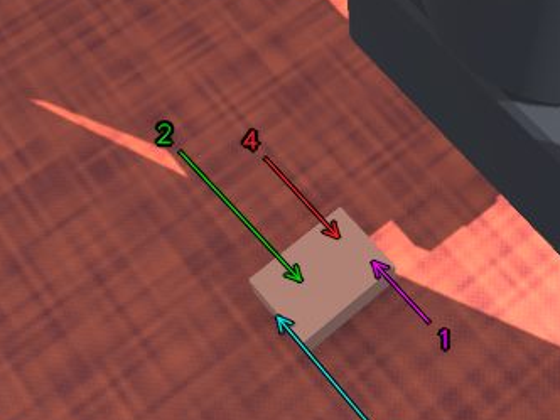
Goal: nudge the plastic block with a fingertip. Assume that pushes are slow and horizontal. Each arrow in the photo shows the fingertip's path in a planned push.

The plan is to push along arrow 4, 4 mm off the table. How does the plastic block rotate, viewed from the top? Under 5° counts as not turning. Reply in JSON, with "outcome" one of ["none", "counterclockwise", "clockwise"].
{"outcome": "clockwise"}
